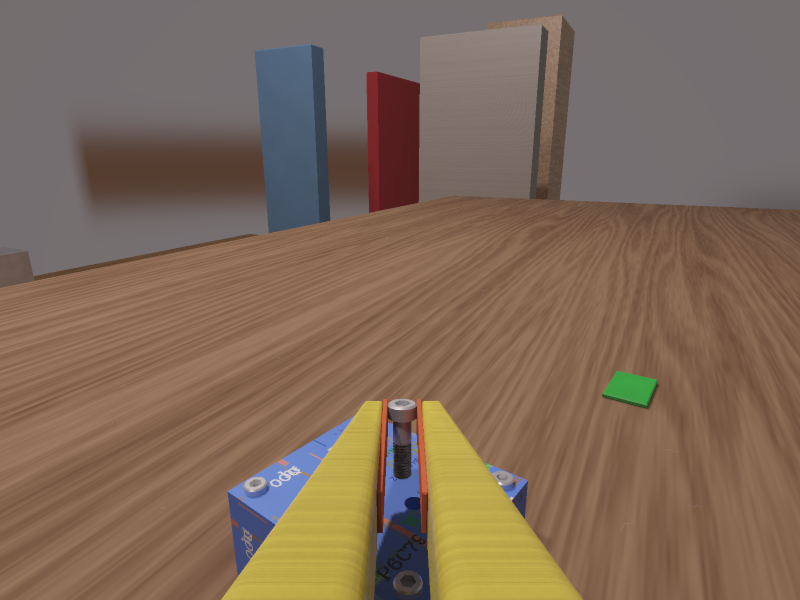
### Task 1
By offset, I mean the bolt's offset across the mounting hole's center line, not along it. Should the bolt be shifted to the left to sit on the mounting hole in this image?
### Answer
No
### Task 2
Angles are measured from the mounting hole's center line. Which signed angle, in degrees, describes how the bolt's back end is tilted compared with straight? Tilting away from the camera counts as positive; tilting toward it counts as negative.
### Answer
+9°
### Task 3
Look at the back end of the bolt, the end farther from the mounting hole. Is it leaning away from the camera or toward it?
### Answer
Away
